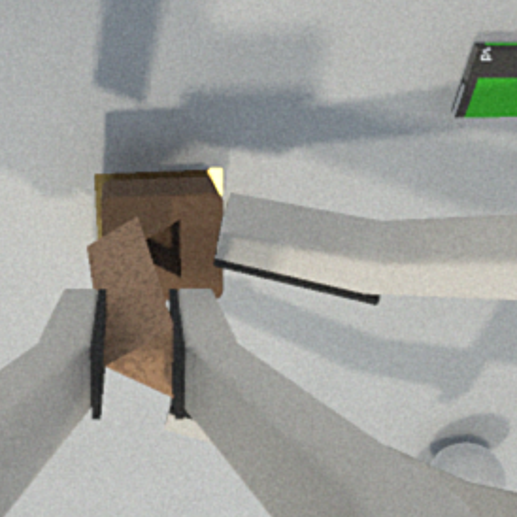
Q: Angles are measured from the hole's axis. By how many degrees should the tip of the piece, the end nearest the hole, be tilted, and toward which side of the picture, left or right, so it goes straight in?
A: 4° to the right

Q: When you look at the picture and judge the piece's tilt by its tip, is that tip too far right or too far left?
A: The tip is too far left.

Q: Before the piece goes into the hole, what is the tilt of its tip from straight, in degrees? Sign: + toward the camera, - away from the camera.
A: +5°

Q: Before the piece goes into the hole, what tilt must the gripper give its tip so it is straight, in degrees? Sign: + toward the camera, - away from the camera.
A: -5°

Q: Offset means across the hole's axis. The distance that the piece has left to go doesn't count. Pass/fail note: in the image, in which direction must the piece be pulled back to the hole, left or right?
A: Right

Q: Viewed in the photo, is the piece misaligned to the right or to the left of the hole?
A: Left

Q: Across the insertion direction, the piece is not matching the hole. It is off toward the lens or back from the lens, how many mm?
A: Toward the lens, 5.2 mm.

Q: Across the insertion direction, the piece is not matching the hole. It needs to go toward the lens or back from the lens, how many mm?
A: Back from the lens, 5.2 mm.
